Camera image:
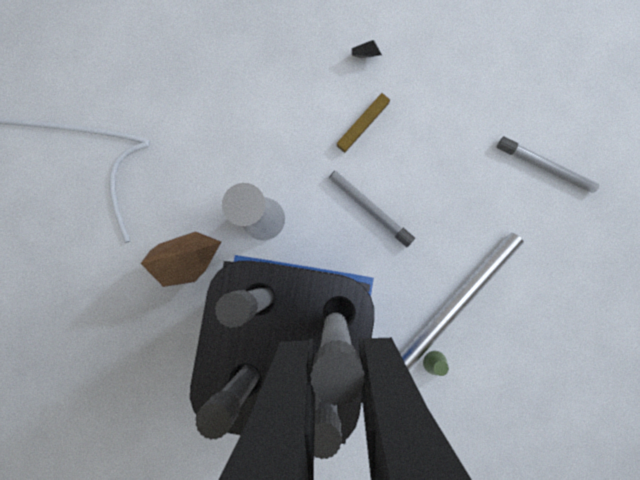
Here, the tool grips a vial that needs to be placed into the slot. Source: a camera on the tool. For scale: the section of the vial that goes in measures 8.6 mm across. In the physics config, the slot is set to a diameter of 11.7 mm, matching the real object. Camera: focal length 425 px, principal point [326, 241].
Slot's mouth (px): [339, 312]
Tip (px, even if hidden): [335, 323]
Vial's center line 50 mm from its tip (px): [336, 346]
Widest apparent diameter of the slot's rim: 29 px
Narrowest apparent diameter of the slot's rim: 28 px
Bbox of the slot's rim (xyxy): [325, 298, 353, 326]
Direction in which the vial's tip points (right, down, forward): [0.02, 0.06, 1.00]
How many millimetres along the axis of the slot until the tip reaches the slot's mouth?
Hard to tell when looking along the axis: about 0 to 17 mm. A look from the side would settle it.
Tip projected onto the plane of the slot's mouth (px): [335, 321]
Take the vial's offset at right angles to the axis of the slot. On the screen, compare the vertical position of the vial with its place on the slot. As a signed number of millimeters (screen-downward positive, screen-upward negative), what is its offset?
+4 mm
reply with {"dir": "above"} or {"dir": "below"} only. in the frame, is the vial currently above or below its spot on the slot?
{"dir": "below"}
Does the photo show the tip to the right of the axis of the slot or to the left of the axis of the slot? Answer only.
Left
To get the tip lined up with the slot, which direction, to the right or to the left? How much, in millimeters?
Right, 2 mm
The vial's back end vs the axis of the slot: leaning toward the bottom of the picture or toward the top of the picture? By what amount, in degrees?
0°
